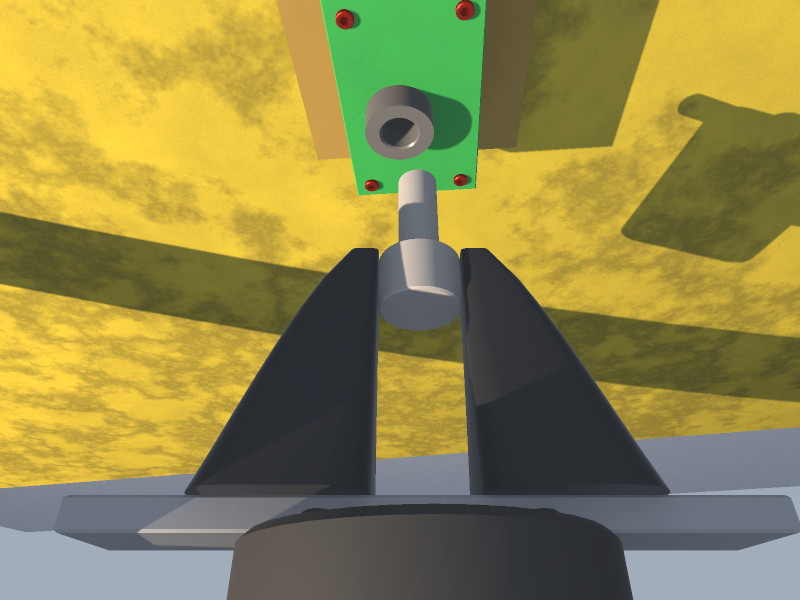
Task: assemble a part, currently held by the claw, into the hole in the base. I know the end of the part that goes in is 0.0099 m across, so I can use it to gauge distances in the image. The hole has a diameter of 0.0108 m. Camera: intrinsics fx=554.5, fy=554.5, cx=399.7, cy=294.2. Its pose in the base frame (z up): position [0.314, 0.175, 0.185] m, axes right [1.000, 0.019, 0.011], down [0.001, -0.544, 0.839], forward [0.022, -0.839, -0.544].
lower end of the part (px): (417, 183)
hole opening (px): (399, 134)
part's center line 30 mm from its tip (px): (419, 277)
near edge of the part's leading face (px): (417, 169)
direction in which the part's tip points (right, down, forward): [0.00, -0.84, 0.54]
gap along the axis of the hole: 24 mm
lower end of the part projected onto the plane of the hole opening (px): (415, 122)
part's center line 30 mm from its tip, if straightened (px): (421, 276)
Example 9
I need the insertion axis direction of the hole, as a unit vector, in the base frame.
[0.00, 0.00, -1.00]
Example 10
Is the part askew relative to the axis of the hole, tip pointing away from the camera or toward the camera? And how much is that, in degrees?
0°
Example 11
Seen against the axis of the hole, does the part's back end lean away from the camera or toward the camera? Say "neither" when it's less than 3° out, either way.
neither
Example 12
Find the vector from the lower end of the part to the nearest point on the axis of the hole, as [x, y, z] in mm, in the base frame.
[-4.4, -4.1, 0.0]
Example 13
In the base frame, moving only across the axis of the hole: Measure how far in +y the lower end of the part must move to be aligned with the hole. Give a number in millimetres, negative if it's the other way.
-4
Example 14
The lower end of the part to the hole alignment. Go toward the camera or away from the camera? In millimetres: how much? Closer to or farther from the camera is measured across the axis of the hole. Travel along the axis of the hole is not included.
away, 4 mm
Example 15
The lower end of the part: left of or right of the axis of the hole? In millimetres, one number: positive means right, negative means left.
5
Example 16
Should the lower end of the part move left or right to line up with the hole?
left
